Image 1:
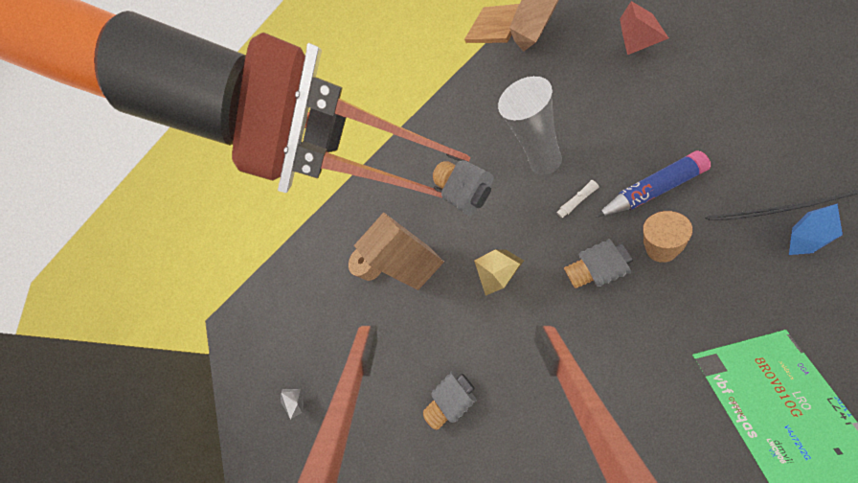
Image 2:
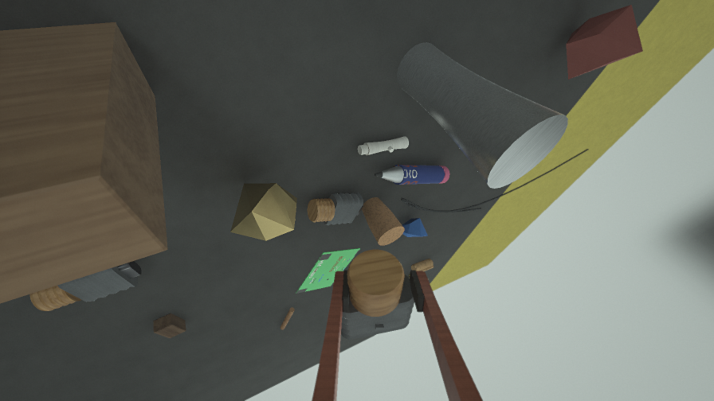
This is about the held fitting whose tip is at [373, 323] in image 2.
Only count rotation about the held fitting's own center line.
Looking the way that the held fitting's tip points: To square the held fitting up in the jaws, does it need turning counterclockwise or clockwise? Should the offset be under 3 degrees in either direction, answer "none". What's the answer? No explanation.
Clockwise
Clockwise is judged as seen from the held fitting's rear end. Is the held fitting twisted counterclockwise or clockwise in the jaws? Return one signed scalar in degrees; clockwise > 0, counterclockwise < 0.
-11
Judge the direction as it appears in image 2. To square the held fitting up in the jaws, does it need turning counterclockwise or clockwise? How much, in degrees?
11 degrees clockwise
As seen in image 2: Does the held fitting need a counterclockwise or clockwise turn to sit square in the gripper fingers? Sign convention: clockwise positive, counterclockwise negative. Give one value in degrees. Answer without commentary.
11
